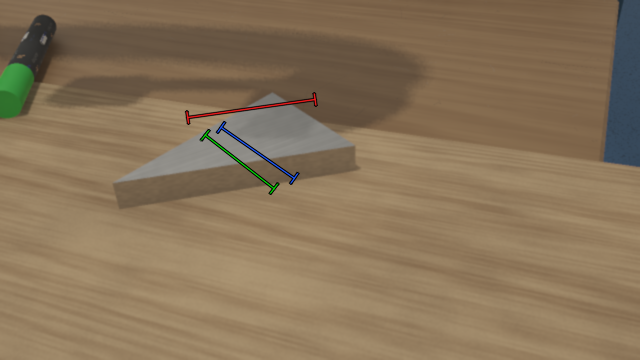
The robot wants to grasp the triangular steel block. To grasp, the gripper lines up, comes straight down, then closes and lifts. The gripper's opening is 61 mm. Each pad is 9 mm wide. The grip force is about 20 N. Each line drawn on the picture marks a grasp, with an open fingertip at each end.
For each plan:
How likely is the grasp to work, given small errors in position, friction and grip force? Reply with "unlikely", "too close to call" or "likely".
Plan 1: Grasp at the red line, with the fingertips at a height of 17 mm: unlikely
